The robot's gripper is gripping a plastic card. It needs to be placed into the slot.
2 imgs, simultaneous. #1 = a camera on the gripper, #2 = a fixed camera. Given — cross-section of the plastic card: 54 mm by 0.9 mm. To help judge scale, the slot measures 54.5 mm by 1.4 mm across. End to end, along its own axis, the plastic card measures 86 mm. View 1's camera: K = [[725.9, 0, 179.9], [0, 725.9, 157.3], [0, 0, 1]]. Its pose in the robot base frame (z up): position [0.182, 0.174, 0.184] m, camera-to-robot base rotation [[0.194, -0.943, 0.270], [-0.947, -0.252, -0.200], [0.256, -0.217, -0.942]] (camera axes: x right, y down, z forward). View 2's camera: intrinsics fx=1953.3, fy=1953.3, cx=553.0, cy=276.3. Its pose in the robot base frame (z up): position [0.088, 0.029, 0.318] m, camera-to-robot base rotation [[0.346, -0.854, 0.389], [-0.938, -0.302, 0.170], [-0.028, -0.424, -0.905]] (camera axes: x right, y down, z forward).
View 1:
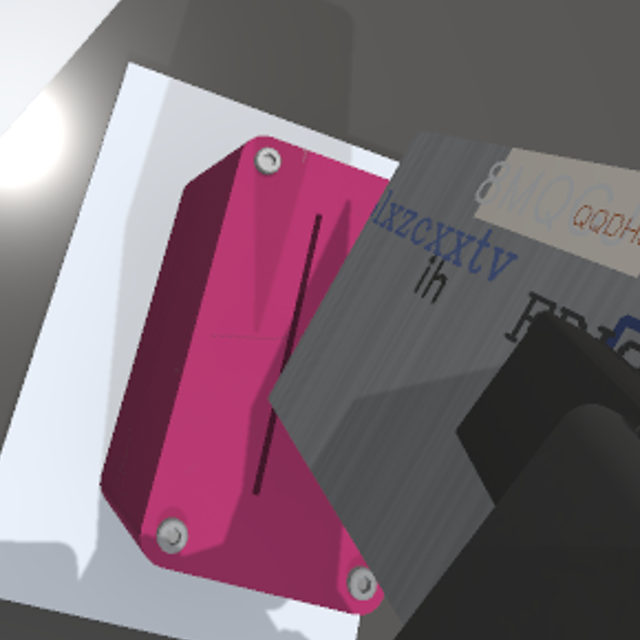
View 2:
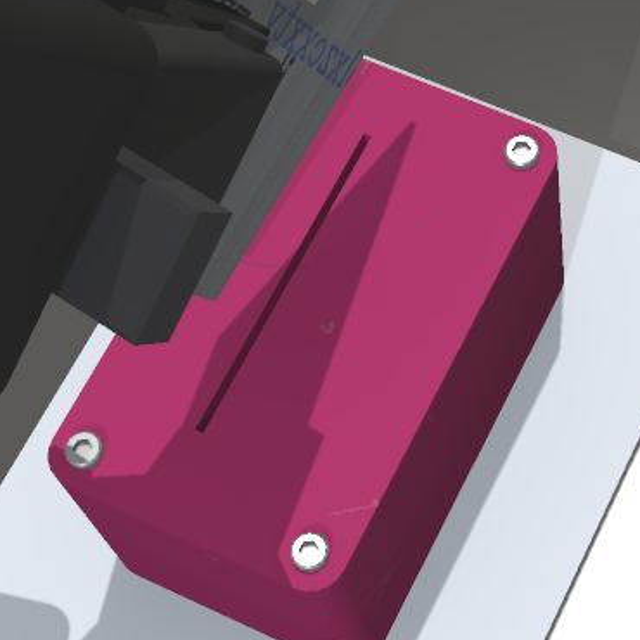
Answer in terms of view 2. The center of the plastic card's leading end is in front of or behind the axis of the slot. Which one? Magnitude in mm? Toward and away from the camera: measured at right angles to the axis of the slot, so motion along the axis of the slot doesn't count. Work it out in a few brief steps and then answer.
View 2: leading end at (308, 142), slot at (286, 277)
View 1: leading end at (343, 266), slot at (289, 346)
Let g be the gap along the axis, d the offset away from view 2's camera, and s the offset to the right in view 2
s ≈ 9.4 mm
In view 2 it looks 17.6 mm out along the axis: 0.45 g + 0.89 d - 0.03 s = 17.6
In view 1 it looks 9.0 mm out along the axis: 0.39 g - 0.48 d + 0.78 s = 9.0
Solving: g = 17.9 mm, d = 11.1 mm
Final answer: 11.1 mm behind

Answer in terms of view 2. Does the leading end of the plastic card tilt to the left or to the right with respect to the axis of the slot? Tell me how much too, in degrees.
14 degrees right

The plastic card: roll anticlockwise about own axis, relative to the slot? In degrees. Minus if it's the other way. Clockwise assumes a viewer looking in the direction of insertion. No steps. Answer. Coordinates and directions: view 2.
-9

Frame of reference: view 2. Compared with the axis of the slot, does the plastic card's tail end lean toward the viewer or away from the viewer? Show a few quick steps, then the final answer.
Leading end at (308, 142)
10 mm back along its center line: (288, 130)
If it were straight, that would be at (298, 108)
The difference has a component of 15.9 px toward the viewer
At about 6.08 px/mm, that's 15.9 / 6.08 = 2.6 mm
Its tail end leans asin(2.6 / 10) = 15° that way, so its leading end points away from the viewer
Final answer: Toward

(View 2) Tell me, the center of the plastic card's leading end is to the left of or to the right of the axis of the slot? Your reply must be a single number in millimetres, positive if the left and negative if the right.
-9.4

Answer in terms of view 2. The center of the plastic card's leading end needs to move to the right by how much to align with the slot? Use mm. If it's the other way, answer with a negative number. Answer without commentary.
-9.4
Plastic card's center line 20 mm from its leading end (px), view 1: (394, 302)
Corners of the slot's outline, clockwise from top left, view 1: (315, 217), (321, 219), (260, 490), (253, 488)
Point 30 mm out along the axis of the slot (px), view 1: (366, 352)
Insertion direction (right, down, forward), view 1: [-0.26, 0.22, 0.94]
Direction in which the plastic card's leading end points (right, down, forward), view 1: [-0.15, -0.13, 0.98]
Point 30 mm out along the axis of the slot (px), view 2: (253, 186)
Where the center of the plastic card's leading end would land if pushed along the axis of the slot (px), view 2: (325, 198)
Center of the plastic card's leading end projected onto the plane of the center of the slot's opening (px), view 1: (301, 272)

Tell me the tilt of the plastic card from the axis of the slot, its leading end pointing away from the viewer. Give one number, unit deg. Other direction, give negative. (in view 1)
+7

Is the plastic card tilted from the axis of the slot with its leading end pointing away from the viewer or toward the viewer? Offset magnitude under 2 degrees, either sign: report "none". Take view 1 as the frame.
Away
